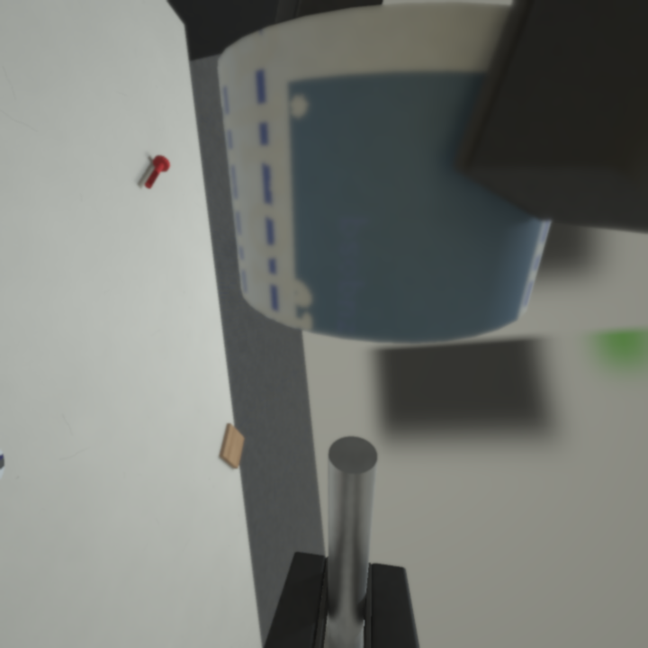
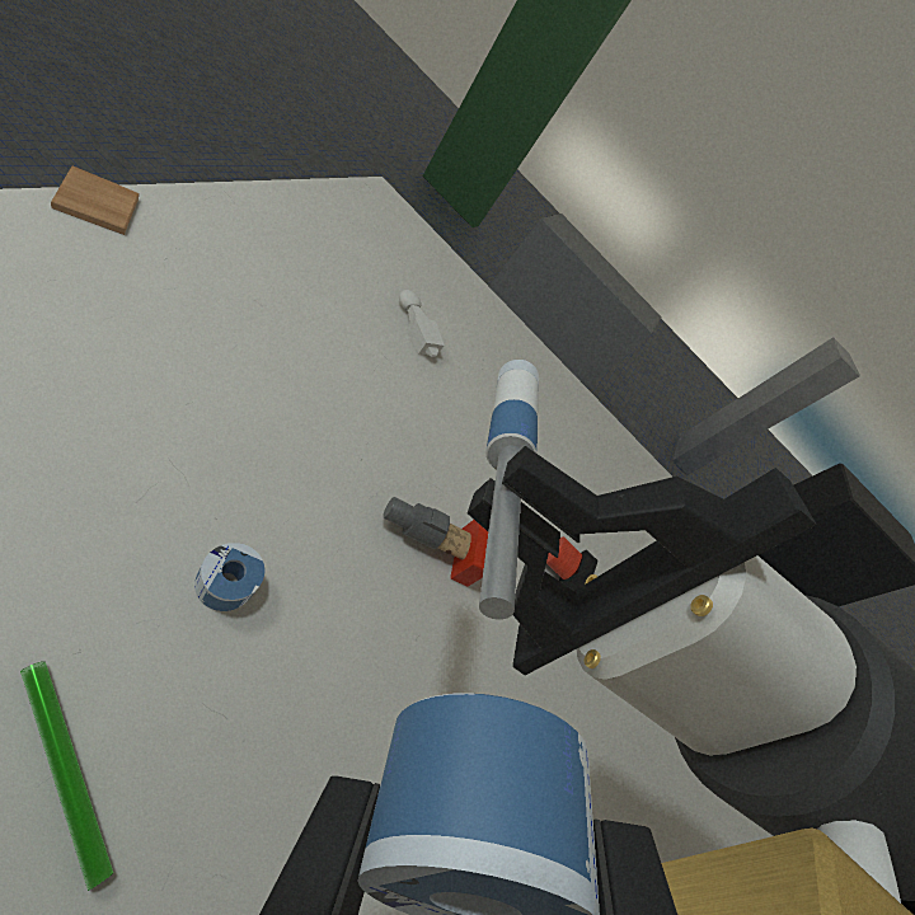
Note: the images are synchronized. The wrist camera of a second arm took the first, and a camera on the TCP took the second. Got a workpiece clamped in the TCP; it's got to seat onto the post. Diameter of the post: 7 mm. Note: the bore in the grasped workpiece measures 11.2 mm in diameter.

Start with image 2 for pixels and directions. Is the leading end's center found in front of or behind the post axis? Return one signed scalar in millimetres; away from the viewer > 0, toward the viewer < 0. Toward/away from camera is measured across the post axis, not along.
-1.7
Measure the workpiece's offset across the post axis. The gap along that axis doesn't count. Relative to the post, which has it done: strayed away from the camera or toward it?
toward
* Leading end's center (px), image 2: [488, 742]
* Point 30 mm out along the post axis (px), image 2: [480, 781]
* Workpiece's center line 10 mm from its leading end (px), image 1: [383, 184]
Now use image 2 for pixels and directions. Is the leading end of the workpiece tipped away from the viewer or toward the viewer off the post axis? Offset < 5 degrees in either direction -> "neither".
neither
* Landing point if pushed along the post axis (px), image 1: [365, 453]
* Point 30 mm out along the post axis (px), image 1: [362, 239]
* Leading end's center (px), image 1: [376, 282]
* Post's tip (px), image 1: [352, 453]
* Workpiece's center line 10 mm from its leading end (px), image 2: [482, 821]
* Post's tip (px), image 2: [496, 608]
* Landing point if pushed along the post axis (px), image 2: [500, 603]
